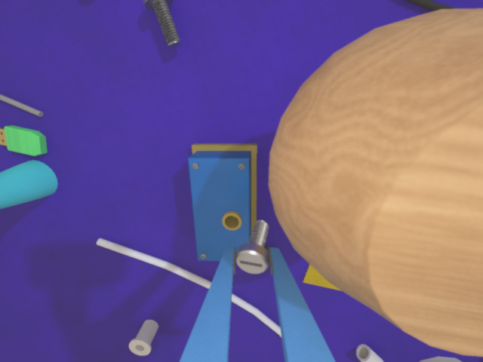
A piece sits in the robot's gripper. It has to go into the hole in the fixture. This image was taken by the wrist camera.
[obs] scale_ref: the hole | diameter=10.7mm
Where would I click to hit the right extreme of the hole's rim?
(238,223)
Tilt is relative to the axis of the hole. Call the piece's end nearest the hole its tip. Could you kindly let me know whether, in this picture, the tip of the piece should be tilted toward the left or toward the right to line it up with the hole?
The tip should be tilted toward the left.
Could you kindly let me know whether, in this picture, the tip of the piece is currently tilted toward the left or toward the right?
The tip is tilted toward the right.
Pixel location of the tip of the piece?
(261,225)
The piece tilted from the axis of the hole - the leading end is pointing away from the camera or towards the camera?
Towards
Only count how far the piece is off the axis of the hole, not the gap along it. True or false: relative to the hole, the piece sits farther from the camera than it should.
False
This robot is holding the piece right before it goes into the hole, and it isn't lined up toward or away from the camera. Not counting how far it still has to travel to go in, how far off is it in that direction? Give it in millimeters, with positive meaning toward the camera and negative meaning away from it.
+8.3 mm
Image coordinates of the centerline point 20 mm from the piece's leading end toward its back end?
(255,247)
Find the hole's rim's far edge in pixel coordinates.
(231,228)
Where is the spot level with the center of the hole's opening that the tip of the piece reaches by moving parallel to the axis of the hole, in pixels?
(261,216)
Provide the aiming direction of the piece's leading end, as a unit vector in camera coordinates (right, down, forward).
[0.25, -0.53, 0.81]
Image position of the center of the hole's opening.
(231,222)
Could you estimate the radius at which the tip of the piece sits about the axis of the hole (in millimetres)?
23.0
